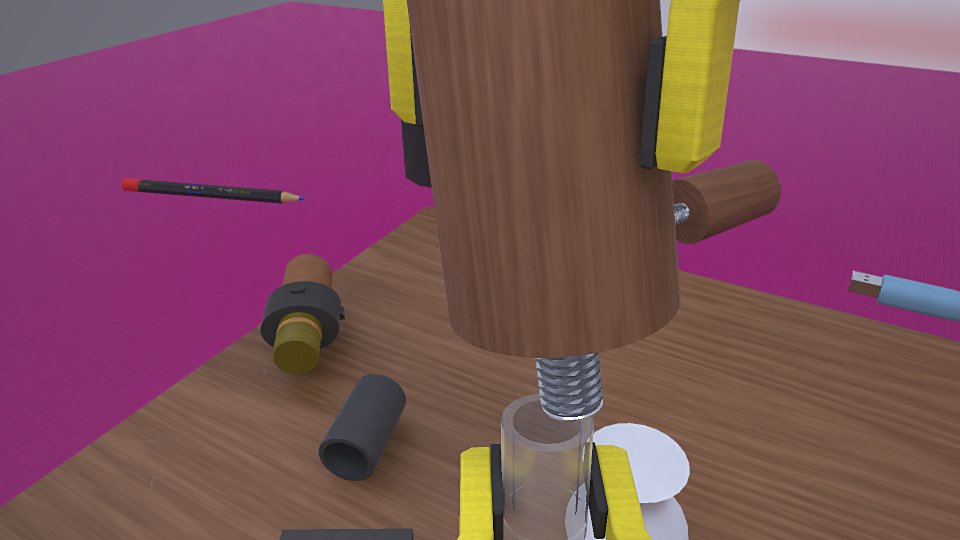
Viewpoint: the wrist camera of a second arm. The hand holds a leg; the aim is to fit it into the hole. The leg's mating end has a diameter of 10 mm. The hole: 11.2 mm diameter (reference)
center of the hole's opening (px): (547, 420)
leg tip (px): (572, 405)
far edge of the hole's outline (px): (548, 399)
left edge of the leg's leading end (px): (541, 406)
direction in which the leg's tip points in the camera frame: [0.14, 0.93, 0.35]
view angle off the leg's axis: 58 degrees
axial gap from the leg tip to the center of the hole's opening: 3.6 mm
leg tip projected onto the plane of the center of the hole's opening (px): (571, 424)
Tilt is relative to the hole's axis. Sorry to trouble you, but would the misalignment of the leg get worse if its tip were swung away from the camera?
No
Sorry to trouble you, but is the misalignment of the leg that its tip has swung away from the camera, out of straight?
No
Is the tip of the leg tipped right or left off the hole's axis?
right
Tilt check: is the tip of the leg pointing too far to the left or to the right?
right
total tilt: 8 degrees
